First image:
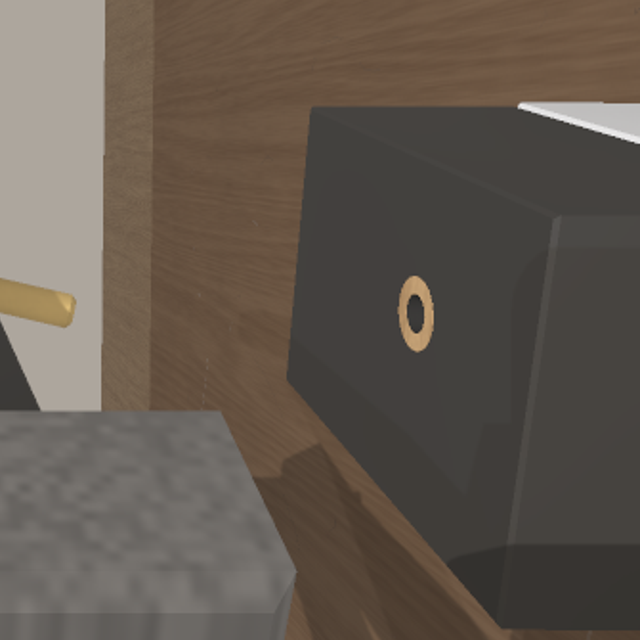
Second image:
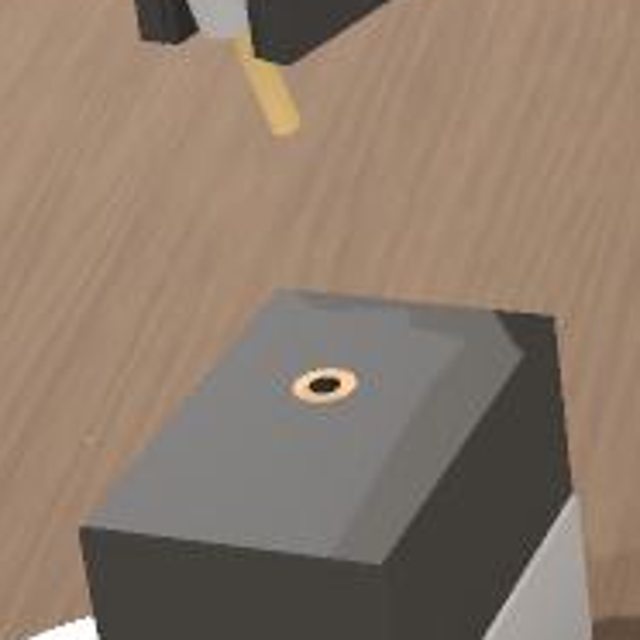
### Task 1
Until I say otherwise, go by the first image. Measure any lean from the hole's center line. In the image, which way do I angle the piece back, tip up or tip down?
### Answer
Tip up

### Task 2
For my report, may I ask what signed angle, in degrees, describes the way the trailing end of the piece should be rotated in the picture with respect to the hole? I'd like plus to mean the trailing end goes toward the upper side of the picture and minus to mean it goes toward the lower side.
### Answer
-13°

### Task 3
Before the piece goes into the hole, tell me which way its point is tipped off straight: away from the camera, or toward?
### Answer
Toward
